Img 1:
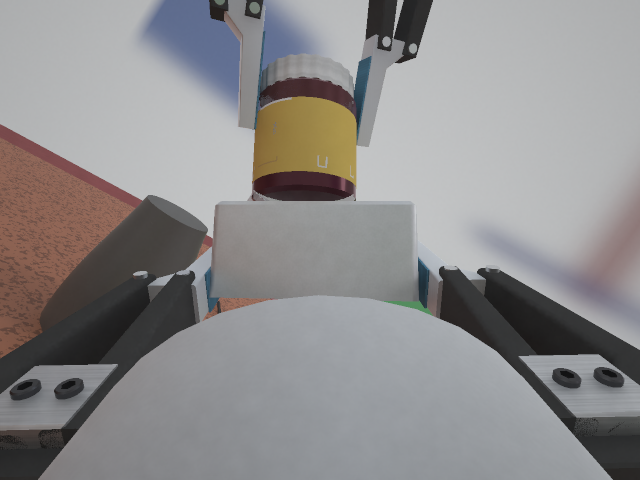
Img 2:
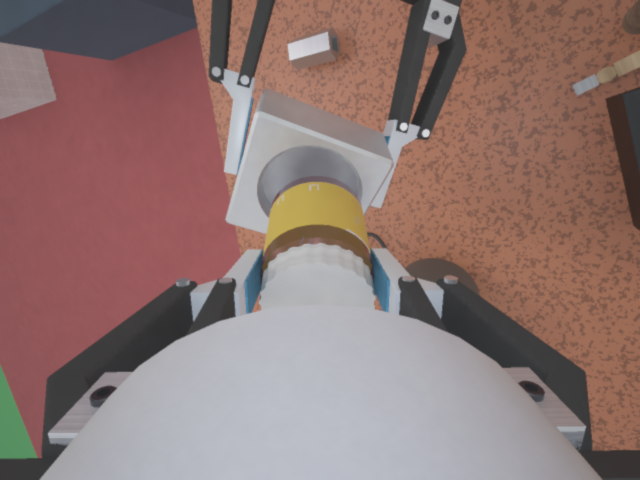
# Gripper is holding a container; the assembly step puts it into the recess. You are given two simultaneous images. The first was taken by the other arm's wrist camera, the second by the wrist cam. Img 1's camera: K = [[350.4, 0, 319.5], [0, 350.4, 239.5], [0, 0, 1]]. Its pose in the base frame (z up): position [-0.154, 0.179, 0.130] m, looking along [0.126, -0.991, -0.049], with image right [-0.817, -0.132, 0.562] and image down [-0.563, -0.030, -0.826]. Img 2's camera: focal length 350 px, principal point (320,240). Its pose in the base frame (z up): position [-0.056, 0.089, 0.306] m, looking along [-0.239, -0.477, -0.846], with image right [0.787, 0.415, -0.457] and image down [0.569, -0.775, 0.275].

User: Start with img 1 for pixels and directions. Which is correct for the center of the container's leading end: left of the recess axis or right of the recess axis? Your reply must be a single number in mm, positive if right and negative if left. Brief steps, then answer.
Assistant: Leading end at (303,204), recess at (315,220)
Gap along the axis ≈ 9.2 mm
Pushed straight in, it lands at (303,222)
Its miss has a component of 11.6 px left
Scale that way ≈ 2.01 px/mm
Offset = 11.6 / 2.01 = 5.8 mm
Answer: -5.8

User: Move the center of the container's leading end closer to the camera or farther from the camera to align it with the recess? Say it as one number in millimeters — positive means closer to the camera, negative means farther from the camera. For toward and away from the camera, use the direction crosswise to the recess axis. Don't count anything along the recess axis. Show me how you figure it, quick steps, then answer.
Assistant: Img 1: leading end at (303,204), recess at (315,220)
Img 2: leading end at (316,214), recess at (309,194)
Let g be the gap along the axis, d the offset away from img 1's camera, and s the offset to the right in img 1
s ≈ -5.8 mm
In img 1 it looks 7.6 mm out along the axis: 0.98 g - 0.22 d = 7.6
In img 2 it looks 11.3 mm out along the axis: 0.54 g + 0.82 d - 0.19 s = 11.3
Solving: g = 9.2 mm, d = 6.4 mm
Answer: +6.4
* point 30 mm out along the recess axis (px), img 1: (316,161)
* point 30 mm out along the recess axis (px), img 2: (309,226)
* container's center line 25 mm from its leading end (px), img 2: (316,242)
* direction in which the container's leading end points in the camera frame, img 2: [-0.01, -0.65, 0.76]
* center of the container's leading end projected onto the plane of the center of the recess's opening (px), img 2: (316,205)
